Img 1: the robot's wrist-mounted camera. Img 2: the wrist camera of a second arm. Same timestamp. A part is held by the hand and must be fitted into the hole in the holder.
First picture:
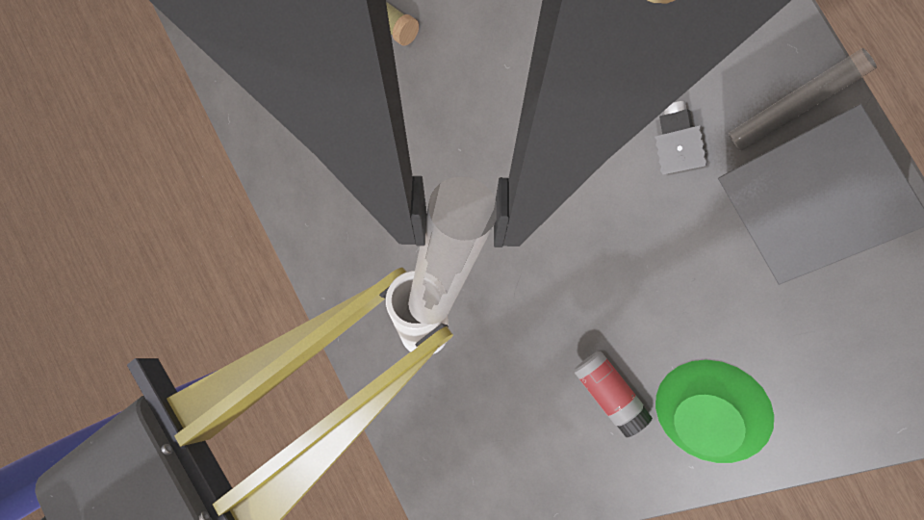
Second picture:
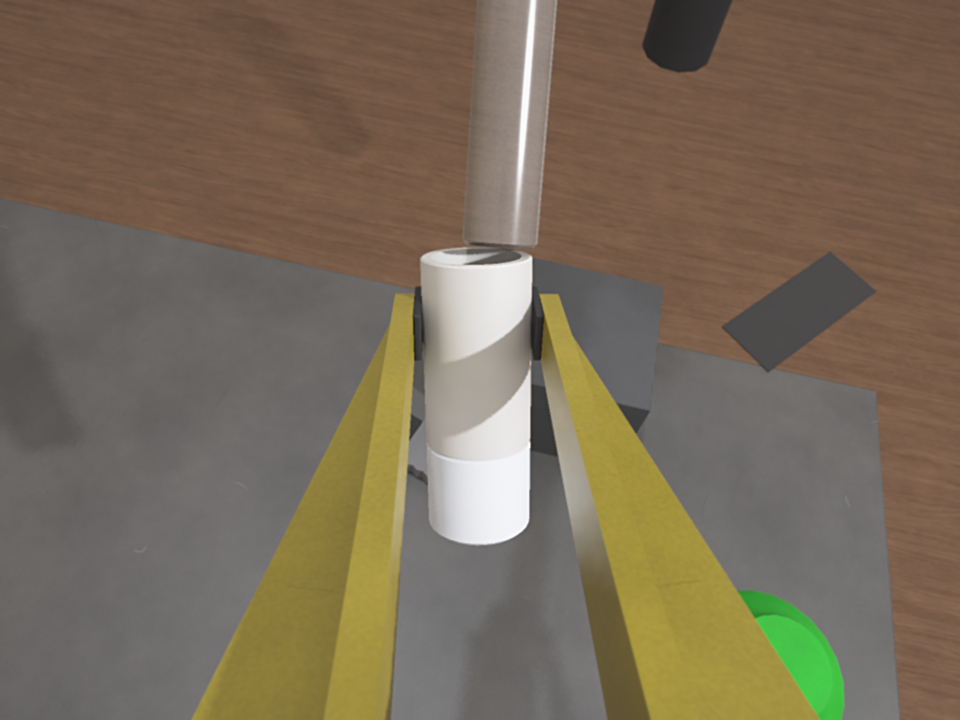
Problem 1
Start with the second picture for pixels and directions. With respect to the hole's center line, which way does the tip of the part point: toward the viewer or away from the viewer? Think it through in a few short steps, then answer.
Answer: If it were straight, the part would be seen about 81° from end-on
It's seen about 87° from end-on
Its tail end leans 87 - 81 = 6° away from the viewer, so its tip points toward the viewer
Answer: Toward
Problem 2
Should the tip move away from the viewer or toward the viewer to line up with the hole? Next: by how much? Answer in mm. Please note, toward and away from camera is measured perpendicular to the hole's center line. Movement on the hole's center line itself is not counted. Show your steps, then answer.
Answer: The second picture: tip at [499, 245], hole at [476, 256]
The first picture: tip at [429, 304], hole at [416, 299]
Let g be the gap along the axis, d the offset away from the second picture's camera, and s the offset to the right in the second picture
s ≈ 5.4 mm
In the second picture it looks 2.4 mm out along the axis: 0.98 g + 0.18 d = 2.4
In the first picture it looks 4.8 mm across the axis (right is positive): 0.95 d + 0.31 s = 4.8
Solving: g = 1.8 mm, d = 3.3 mm
Answer: Toward, 3.3 mm
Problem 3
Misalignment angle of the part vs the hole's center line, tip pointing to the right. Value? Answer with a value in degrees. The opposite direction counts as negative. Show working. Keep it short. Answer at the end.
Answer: Tip at [499, 245]
50 mm back along its center line: [515, 16]
If it were straight, that would be at [499, 11]
The difference has a component of 17.4 px to the right
At about 4.63 px/mm, that's 17.4 / 4.63 = 3.8 mm
Its tail end leans asin(3.8 / 50) = 4° that way, so its tip points to the left
Answer: -4
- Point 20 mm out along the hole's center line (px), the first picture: [412, 285]
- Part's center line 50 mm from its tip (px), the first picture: [442, 267]
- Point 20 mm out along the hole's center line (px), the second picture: [475, 166]
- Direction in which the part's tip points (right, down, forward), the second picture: [-0.07, 0.98, 0.21]
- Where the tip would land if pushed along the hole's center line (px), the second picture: [499, 253]
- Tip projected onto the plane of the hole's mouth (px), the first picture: [429, 305]
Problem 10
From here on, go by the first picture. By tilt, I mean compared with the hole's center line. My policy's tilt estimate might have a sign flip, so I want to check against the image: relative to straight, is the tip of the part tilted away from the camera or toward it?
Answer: The tip is tilted away from the camera.
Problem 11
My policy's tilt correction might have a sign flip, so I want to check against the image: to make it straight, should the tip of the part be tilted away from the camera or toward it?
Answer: The tip should be tilted toward the camera.
